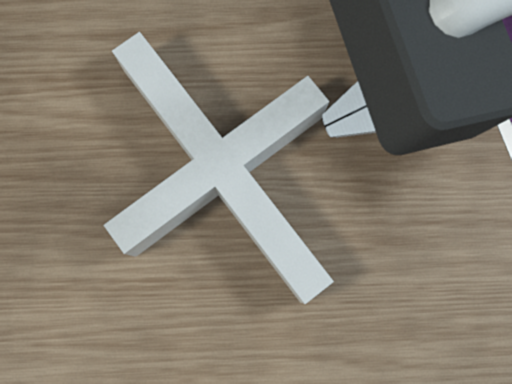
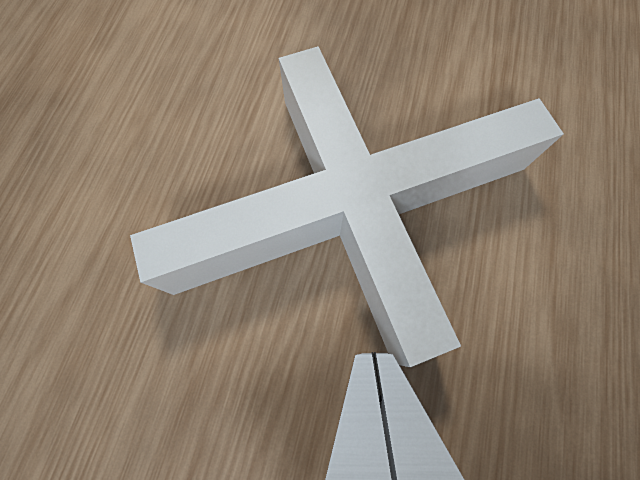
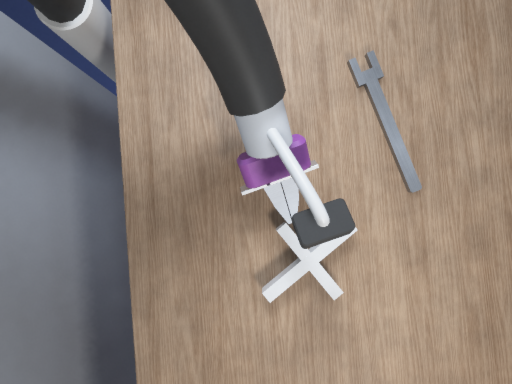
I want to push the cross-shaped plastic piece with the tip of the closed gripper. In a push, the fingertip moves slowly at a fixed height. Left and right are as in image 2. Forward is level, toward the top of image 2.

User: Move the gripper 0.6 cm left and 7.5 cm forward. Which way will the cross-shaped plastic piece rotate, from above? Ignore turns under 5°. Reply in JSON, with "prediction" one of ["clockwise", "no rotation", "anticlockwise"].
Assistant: {"prediction": "no rotation"}

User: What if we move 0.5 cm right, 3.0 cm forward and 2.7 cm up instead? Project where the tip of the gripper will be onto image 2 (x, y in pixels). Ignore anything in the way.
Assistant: [397, 256]
